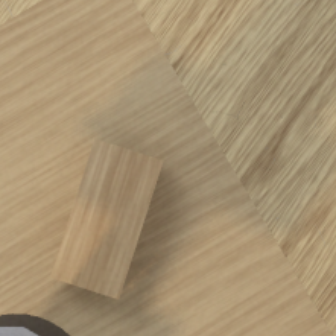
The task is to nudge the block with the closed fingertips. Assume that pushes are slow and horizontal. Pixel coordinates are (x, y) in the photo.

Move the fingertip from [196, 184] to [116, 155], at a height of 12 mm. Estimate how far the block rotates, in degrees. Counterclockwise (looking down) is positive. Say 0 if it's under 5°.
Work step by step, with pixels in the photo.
In the photo, it goes mostly left.
The center of mass is at [107, 218].
The push's line passes above the center of mass.
Pushing left, above the center of mass, turns it counterclockwise.
Answer: 33
